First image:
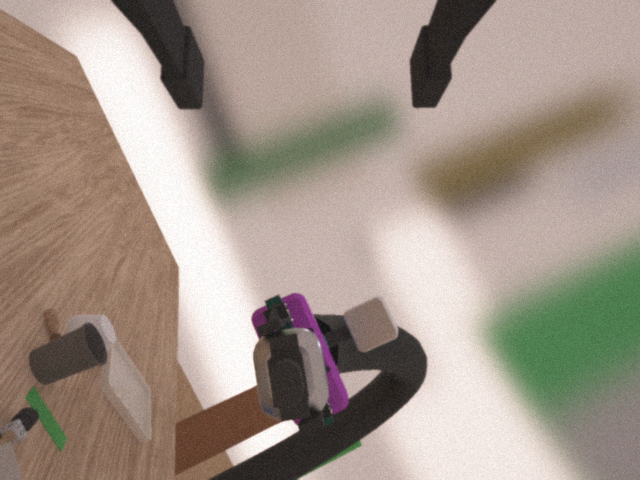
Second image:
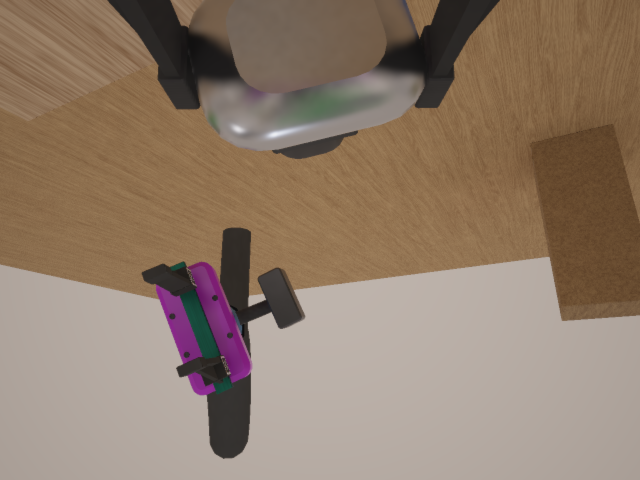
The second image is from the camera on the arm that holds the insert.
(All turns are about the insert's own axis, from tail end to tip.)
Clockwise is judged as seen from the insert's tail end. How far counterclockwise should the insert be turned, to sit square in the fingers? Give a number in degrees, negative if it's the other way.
-14
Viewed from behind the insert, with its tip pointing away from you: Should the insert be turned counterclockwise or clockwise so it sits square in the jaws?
clockwise
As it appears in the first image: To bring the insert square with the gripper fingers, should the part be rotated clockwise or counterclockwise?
counterclockwise
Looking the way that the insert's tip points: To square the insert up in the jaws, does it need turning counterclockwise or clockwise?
clockwise
